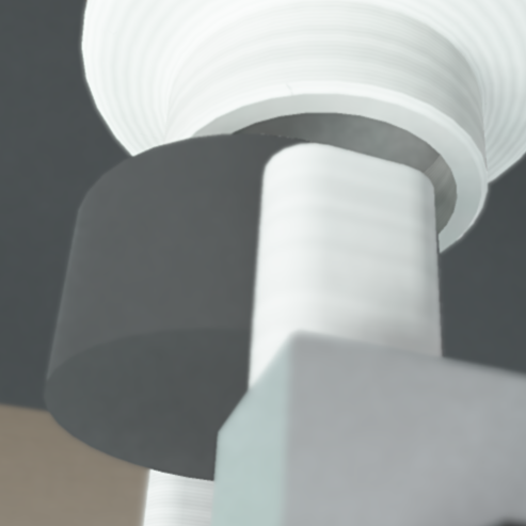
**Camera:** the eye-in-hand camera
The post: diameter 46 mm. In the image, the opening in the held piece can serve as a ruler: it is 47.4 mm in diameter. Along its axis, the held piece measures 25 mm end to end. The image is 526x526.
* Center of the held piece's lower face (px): [257, 257]
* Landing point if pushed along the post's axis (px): [260, 207]
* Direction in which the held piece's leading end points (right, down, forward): [0.05, -0.90, 0.43]

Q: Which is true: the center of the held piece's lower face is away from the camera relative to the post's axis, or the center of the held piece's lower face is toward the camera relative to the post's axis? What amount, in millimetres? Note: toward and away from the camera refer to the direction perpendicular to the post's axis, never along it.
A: Away, 1.3 mm

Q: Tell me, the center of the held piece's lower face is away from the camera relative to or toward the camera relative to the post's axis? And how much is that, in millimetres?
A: Away, 1.3 mm

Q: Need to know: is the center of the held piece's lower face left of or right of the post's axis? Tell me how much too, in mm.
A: Left, 8.7 mm
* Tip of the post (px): [321, 205]
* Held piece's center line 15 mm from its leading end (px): [251, 352]
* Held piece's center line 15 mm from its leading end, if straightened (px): [251, 354]

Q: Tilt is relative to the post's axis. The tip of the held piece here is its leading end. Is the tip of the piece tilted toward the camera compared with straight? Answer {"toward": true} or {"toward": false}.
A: {"toward": false}
